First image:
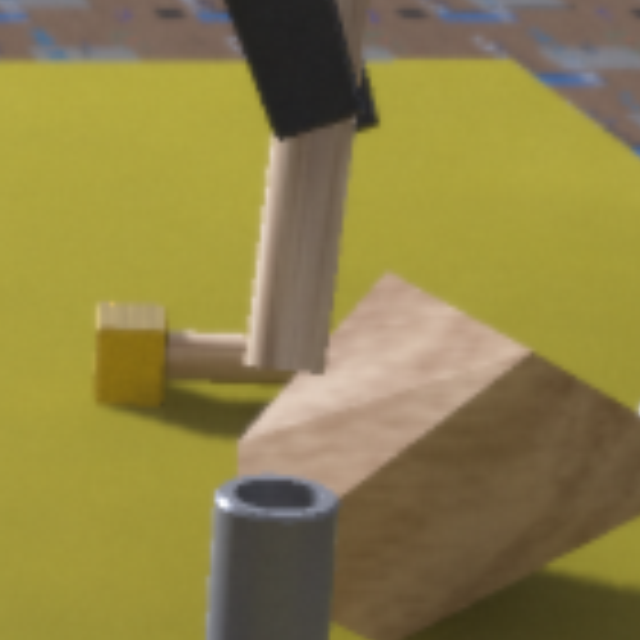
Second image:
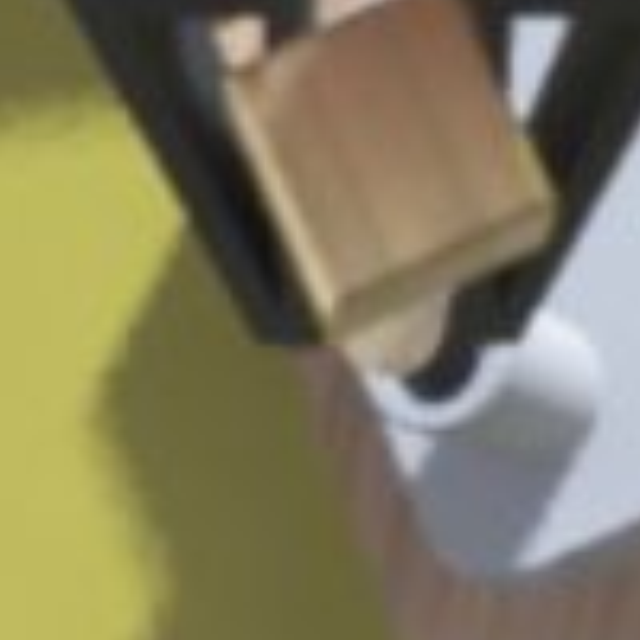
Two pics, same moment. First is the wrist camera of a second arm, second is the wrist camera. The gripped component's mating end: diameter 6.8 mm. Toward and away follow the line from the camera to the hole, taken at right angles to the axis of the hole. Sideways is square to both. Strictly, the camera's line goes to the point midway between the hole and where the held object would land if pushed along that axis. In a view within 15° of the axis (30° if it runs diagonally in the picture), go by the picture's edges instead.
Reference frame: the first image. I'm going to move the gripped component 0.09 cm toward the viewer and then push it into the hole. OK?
No. Swing the gripped component's rear end 3 deg to the left and 19 deg toward the viewer, pivoting on its tip. Then make that move, and slide it straight in.
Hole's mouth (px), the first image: (277, 494)
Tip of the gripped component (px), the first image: (284, 370)
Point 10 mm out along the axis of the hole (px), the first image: (285, 383)
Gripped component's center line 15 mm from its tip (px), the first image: (306, 193)
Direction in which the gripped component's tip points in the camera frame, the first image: [-0.12, 0.99, -0.03]
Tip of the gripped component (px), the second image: (388, 319)
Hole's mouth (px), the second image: (430, 348)
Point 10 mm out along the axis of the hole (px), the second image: (379, 327)
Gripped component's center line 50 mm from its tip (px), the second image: (388, 142)
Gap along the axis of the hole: 1.08 cm
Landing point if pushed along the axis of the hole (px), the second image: (442, 343)
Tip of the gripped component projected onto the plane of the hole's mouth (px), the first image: (275, 490)
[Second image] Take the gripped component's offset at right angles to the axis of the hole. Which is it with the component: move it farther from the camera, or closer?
Move it farther from the camera, 0.7 mm.
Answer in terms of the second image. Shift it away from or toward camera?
Away
